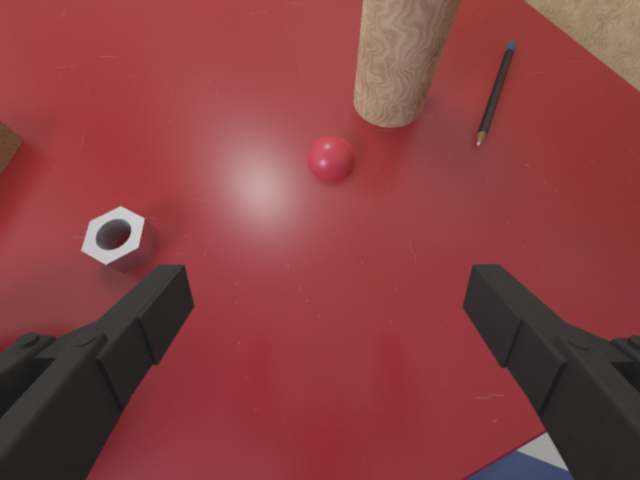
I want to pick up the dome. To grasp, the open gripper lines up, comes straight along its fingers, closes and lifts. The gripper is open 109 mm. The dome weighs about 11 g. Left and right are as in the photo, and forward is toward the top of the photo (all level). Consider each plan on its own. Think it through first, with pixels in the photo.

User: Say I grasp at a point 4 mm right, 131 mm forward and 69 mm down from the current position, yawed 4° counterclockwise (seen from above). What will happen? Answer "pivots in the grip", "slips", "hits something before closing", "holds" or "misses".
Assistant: Open fingertips: [261, 151] and [400, 141]
Their height above the table: 21 mm
Way in: clear.
The fingers overlap it by 5 mm from their tips.
They meet a corner or a slope.
That's too steep for friction to hold.
Answer: slips

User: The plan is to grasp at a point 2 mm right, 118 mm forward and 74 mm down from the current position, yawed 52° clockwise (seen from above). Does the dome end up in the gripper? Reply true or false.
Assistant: Open fingertips: [288, 123] and [375, 211]
Their height above the table: 15 mm
Way in: clear.
The fingers overlap it by 2 mm from their tips.
They only catch its edge, so the first finger pushes it aside.
Answer: false
